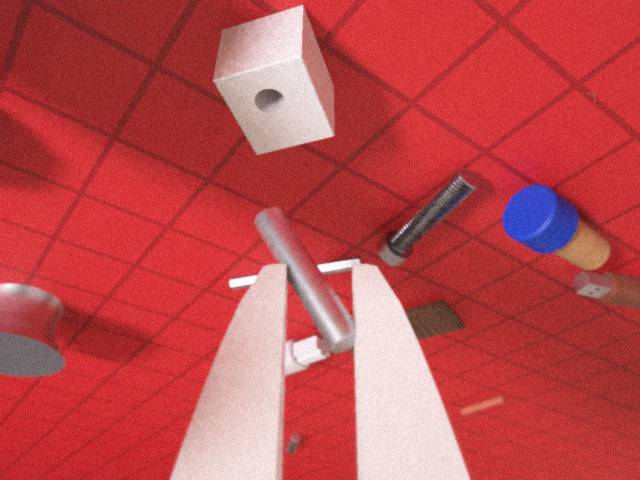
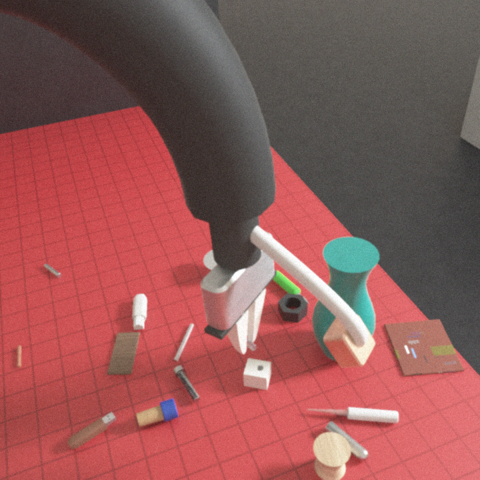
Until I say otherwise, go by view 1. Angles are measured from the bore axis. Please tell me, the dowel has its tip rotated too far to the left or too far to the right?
Too far to the left.
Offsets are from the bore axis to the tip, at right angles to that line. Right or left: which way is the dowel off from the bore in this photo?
It's off to the right.
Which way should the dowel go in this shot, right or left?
It should go left.
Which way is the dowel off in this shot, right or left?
It's off to the right.
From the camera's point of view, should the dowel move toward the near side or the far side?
Toward the near side.
